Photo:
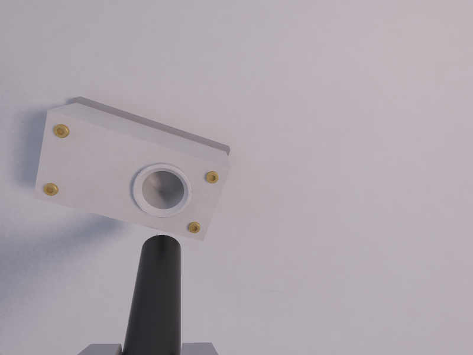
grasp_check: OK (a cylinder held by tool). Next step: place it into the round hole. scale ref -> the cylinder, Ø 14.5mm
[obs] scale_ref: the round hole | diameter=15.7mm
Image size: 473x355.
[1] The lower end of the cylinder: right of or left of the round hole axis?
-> Right
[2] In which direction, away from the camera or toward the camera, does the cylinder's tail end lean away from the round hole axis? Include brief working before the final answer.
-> If it were straight, the cylinder would be seen about 34° from end-on
It's seen about 39° from end-on
Its tail end leans 39 - 34 = 5° away from the camera, so its tip points toward the camera
Answer: Away
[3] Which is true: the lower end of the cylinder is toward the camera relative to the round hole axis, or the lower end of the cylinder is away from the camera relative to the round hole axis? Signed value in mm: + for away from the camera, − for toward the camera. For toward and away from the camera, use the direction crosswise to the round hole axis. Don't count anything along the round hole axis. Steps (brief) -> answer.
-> Tip at [161, 247], round hole at [162, 192]
Gap along the axis ≈ 4.2 mm
Pushed straight in, it lands at [163, 241]
Its miss has a component of 47.3 px away from the camera
Scale that way ≈ 2.33 px/mm
Offset = 47.3 / 2.33 = 20.3 mm
Answer: 20.3
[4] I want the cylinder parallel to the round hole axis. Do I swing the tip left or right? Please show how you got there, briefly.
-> Tip at [161, 247]
30 mm back along its center line: [155, 313]
If it were straight, that would be at [147, 305]
The difference has a component of 10.0 px right
At about 3.5 px/mm, that's 10.0 / 3.5 = 2.9 mm
Its tail end leans asin(2.9 / 30) = 6° that way, so its tip points left
Answer: Right
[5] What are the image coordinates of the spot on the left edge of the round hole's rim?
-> [141, 186]
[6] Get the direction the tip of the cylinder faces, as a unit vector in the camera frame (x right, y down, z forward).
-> [-0.17, -0.43, 0.89]
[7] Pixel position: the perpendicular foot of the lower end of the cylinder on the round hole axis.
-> [160, 196]
